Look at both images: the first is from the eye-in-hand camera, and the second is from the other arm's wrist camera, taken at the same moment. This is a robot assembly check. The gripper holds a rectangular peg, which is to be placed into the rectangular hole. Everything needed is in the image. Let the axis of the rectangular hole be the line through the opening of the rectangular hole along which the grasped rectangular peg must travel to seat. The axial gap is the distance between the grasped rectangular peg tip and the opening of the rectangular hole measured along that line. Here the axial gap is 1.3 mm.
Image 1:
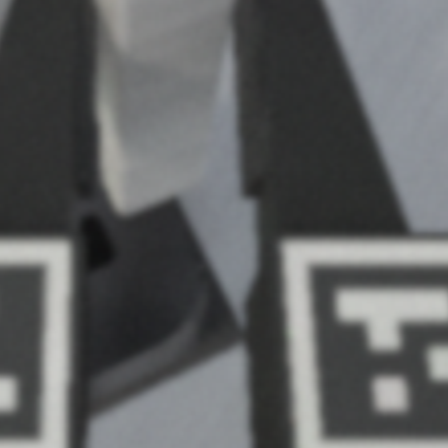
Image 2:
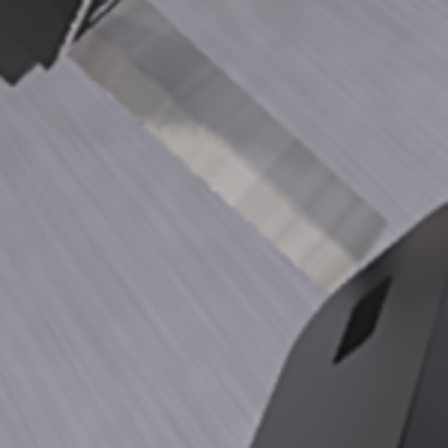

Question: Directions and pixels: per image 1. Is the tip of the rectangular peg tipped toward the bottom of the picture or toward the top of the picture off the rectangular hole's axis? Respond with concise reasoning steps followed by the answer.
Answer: Tip at [152, 177]
30 mm back along its center line: [159, 80]
If it were straight, that would be at [127, 117]
The difference has a component of 37.7 px toward the top of the picture
At about 9.24 px/mm, that's 37.7 / 9.24 = 4.1 mm
Its rear end leans asin(4.1 / 30) = 8° that way, so its tip points toward the bottom of the picture
Final answer: Down
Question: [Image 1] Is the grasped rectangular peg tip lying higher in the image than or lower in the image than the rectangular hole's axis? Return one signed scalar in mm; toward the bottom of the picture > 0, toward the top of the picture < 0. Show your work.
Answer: Tip at [152, 177], rectangular hole at [65, 255]
Gap along the axis ≈ 1.3 mm
Pushed straight in, it lands at [153, 179]
Its miss has a component of 74.1 px toward the top of the picture
Scale that way ≈ 7.79 px/mm
Offset = 74.1 / 7.79 = 9.5 mm
Final answer: -9.5
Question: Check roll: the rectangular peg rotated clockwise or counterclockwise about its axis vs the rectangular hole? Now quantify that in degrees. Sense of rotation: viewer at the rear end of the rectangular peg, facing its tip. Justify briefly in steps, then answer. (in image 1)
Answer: Across its tip, its midline runs from [110, 194] to [194, 160]
Matched to the rectangular hole, that would run from [110, 195] to [193, 159]
So it's rolled about 2° clockwise
Final answer: Clockwise, 2°
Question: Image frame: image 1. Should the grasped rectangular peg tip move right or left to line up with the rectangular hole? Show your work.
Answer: Tip at [152, 177], rectangular hole at [65, 255]
Gap along the axis ≈ 1.3 mm
Pushed straight in, it lands at [153, 179]
Its miss has a component of 88.1 px right
Scale that way ≈ 7.7 px/mm
Offset = 88.1 / 7.7 = 11.4 mm
Final answer: Left
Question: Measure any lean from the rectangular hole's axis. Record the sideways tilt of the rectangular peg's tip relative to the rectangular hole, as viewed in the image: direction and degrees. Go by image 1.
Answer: Left, 6°
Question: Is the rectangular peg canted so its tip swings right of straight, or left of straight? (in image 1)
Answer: Left
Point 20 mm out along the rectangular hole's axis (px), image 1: [36, 229]
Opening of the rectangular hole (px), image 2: [363, 319]
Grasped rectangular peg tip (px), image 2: [360, 258]
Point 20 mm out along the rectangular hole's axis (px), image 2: [227, 203]
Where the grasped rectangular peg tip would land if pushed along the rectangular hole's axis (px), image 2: [367, 265]
